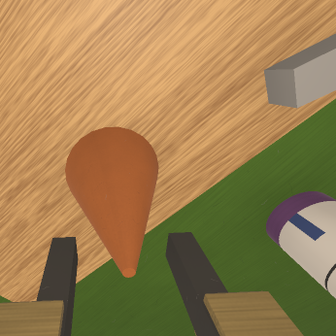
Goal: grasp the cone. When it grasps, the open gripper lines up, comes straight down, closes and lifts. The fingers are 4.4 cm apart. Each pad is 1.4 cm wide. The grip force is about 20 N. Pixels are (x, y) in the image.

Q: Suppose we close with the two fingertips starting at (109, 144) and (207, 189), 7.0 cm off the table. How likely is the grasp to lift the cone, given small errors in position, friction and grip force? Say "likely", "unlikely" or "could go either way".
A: unlikely
